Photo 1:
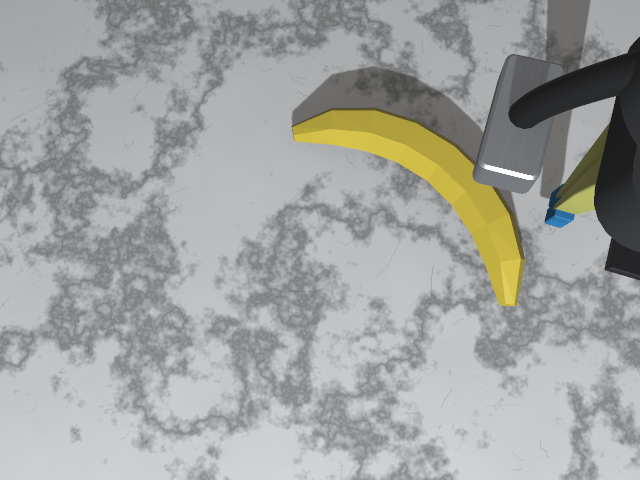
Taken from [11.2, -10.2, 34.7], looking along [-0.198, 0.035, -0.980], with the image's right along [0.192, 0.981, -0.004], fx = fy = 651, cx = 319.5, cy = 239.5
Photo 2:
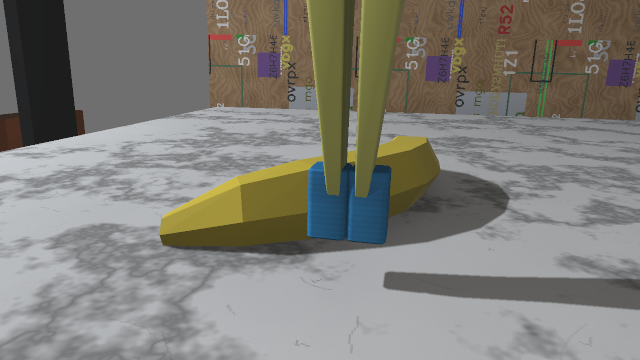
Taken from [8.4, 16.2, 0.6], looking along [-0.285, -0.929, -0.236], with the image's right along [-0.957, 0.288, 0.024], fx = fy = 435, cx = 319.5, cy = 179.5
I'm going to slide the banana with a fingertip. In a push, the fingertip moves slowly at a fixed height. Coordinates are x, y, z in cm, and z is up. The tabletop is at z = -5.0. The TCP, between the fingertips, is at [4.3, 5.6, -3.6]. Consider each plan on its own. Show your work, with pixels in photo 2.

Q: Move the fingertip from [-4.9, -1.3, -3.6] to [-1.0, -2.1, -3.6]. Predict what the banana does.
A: Center of mass: [370, 176]
Path: [478, 167] to [396, 167]
Looking along the push, its line passes 1.2 cm right of the center of mass.
Pushing on the right turns it counterclockwise.
Answer: It slides, and turns counterclockwise by about 10° (seen from above).

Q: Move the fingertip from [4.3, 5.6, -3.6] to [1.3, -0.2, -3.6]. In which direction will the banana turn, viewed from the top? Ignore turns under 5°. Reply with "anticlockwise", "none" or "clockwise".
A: Center of mass: [370, 176]
Path: [348, 234] to [369, 180]
The line of the push goes through the center of mass.
The fingertip meets that side 45° from head-on, so it slides along it, and the force ends up left of the center of mass.
That turns it clockwise.
Answer: clockwise

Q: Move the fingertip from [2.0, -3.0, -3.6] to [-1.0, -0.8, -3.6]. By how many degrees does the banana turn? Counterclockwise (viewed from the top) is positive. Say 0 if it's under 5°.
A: Center of mass: [370, 176]
Path: [330, 166] to [411, 173]
Looking along the push, its line passes 0.6 cm left of the center of mass.
Pushing on the left turns it clockwise.
Answer: -11

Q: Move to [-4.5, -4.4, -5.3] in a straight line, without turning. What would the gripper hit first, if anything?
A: Path of the gripper's tip: [348, 234] to [433, 187]
Height above the table: 1.4 cm to -0.3 cm
After 2.7 cm, a finger hits the banana at [349, 204].
Answer: The banana
